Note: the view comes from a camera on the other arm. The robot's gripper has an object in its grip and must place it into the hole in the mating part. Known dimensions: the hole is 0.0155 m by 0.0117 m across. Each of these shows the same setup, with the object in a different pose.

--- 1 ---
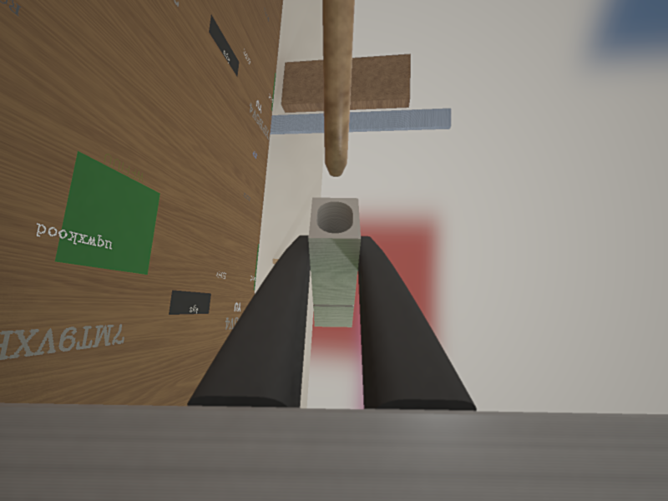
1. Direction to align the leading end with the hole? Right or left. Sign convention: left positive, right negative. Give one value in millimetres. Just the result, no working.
0.0

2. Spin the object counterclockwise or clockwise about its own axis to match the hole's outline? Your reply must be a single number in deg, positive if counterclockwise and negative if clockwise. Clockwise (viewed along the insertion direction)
0

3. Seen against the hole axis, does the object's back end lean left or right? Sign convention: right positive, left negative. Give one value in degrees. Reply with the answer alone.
0

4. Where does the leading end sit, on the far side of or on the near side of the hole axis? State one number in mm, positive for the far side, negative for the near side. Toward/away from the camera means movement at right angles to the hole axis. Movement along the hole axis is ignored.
0.0
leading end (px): (335, 170)
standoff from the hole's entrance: 17.1 mm

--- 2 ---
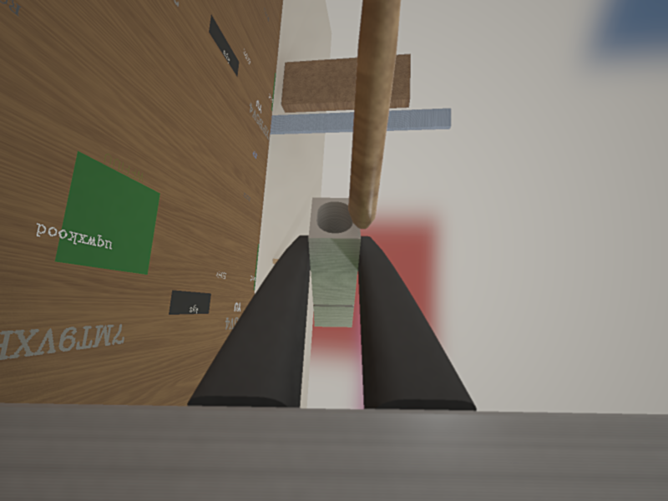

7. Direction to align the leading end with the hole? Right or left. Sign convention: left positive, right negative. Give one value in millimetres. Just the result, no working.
8.1

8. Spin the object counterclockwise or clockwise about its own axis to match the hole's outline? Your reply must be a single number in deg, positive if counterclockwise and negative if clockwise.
-28

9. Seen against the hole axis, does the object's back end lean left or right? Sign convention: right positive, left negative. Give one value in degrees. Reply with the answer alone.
0

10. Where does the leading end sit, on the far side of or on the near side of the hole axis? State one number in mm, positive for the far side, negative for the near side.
-4.8
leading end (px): (360, 223)
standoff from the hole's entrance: 1.8 mm
